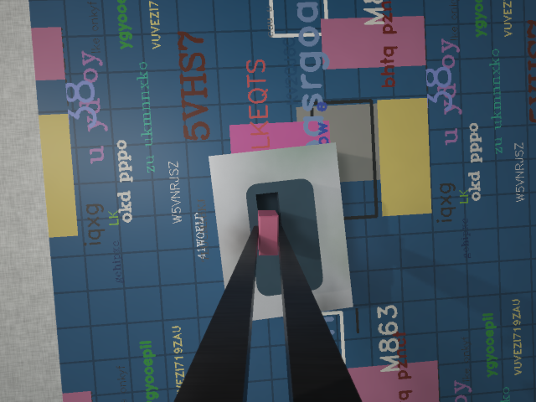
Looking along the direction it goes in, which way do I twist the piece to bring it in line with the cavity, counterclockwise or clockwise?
Twist it 6° counterclockwise.
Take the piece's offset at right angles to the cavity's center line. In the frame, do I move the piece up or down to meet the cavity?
up
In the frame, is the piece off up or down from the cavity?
down
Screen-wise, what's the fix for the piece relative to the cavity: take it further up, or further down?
Take it further up on the screen.
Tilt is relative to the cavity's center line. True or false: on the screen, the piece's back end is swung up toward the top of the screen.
False
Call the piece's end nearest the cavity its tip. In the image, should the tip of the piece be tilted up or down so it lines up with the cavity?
down
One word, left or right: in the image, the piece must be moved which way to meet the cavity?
right
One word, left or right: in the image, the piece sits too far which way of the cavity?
left
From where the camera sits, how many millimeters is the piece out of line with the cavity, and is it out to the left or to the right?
2.2 mm, to the left
